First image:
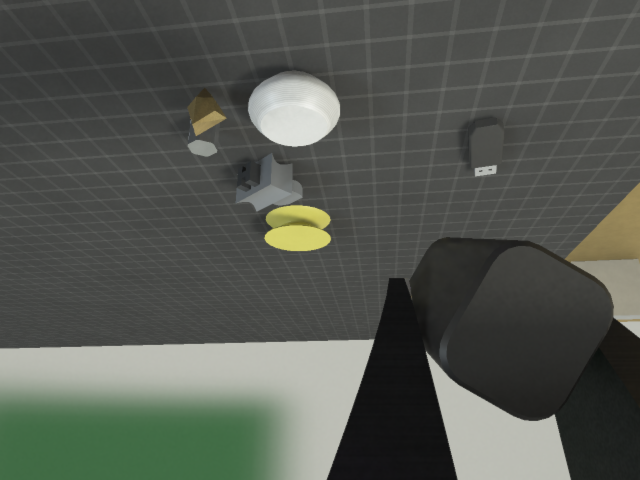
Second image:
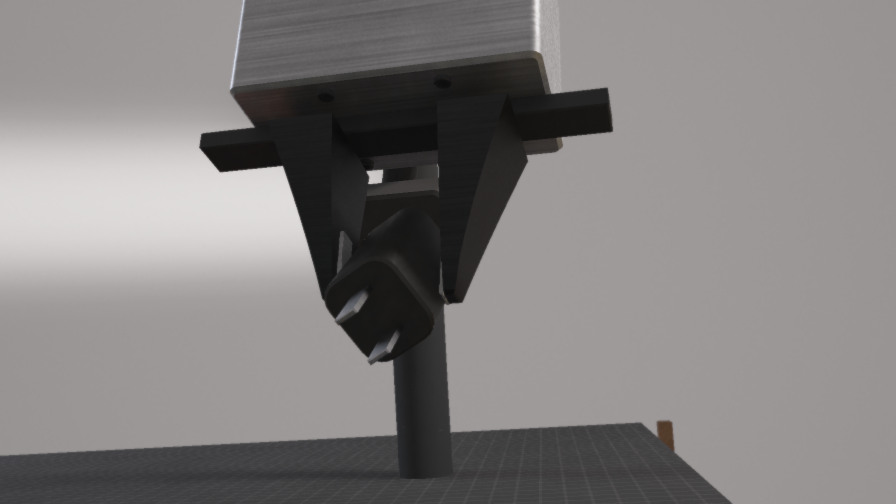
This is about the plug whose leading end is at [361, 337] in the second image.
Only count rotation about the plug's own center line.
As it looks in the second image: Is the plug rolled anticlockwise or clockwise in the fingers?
anticlockwise
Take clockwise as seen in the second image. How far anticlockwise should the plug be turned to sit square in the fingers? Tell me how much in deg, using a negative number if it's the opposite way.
-30
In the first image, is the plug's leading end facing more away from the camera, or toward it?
away
